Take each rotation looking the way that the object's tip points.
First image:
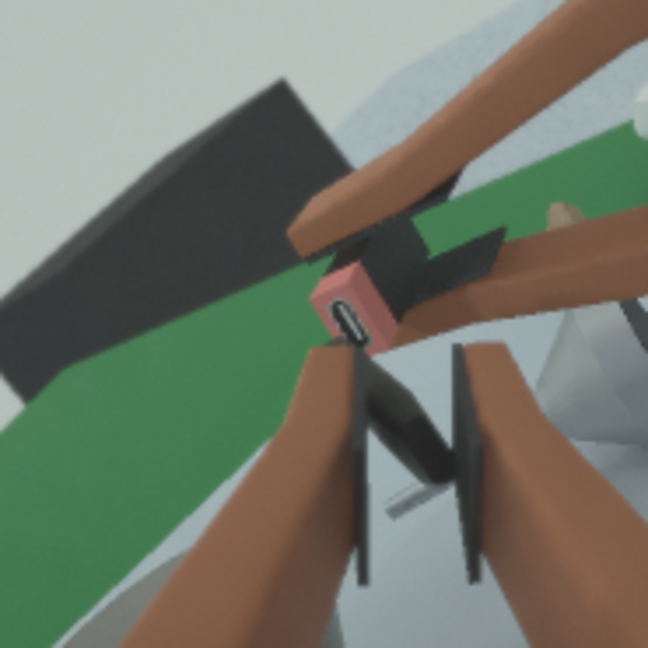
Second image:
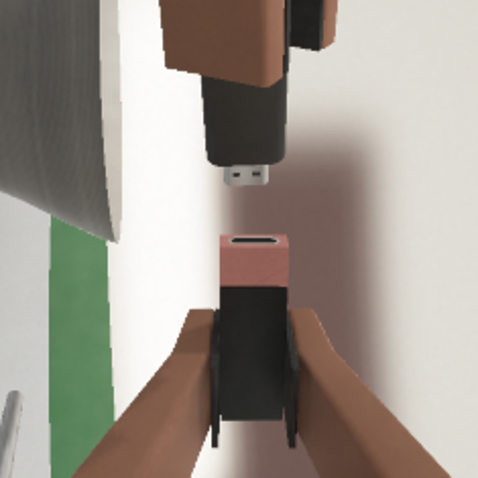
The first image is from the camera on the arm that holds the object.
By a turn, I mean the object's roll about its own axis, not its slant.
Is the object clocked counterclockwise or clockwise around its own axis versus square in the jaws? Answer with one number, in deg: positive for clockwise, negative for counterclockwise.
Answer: -32

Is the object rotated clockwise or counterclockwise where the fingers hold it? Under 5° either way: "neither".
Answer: counterclockwise
